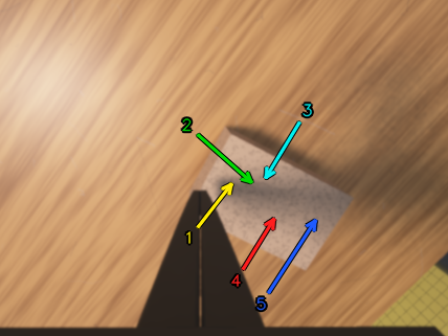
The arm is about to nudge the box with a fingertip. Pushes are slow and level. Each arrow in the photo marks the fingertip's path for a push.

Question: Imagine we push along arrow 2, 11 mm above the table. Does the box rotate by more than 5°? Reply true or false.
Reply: false
